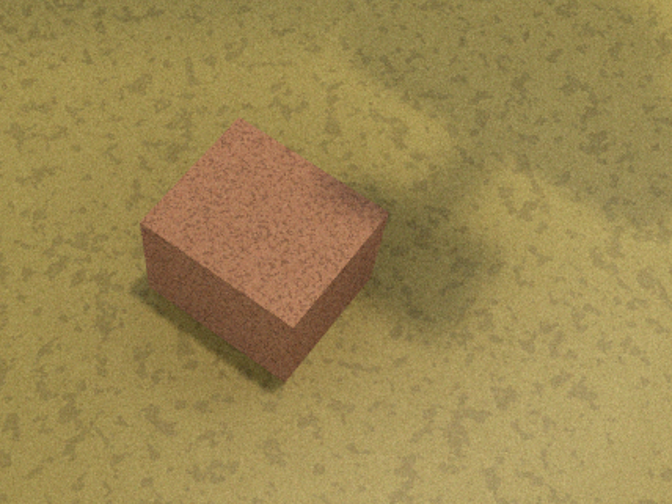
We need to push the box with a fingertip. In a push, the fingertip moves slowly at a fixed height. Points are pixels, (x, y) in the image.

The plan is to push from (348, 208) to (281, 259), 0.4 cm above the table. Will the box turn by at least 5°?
No.

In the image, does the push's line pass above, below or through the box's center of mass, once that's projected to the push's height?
Through it

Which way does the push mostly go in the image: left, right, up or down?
left
